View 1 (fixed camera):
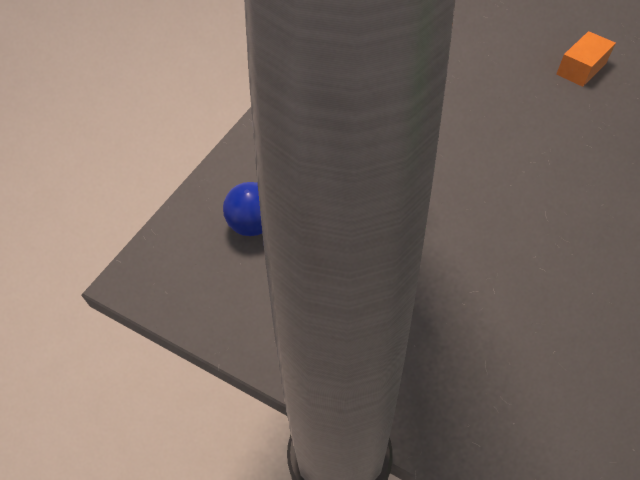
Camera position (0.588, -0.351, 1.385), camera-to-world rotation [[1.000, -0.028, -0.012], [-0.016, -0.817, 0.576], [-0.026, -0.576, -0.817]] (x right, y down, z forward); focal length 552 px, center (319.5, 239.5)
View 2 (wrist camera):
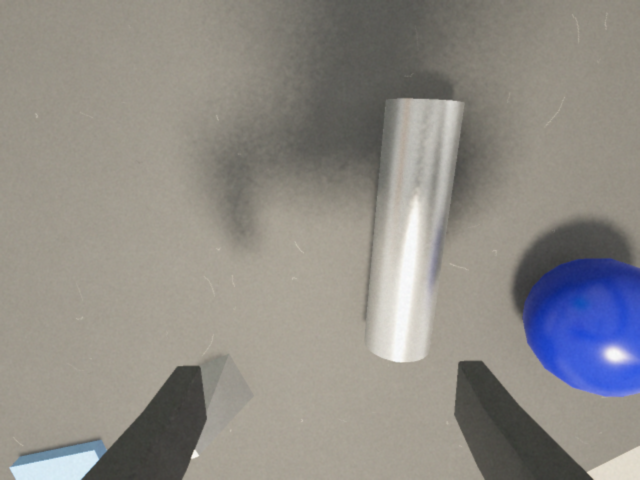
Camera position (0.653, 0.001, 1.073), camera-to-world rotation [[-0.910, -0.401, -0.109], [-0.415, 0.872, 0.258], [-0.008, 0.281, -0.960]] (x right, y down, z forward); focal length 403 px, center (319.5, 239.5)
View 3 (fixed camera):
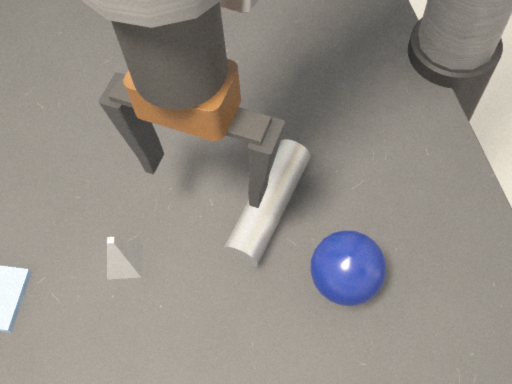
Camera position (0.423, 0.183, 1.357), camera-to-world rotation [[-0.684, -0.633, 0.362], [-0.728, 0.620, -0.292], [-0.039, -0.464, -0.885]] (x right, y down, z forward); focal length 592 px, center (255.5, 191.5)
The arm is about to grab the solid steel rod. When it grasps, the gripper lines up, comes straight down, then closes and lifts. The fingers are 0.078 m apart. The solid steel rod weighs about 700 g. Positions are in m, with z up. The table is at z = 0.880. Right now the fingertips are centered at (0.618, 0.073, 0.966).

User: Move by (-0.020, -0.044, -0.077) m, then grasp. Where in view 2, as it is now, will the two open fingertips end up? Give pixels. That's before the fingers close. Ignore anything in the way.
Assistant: (322, 231) and (489, 227)

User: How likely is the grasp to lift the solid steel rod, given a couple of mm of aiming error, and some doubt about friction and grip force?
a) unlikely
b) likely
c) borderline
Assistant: b

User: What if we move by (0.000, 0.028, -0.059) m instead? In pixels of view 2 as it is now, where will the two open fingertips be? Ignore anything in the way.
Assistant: (219, 358) and (385, 355)

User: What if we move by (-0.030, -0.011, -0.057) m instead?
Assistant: (310, 317) and (486, 314)

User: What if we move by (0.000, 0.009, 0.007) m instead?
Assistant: (187, 431) and (447, 427)
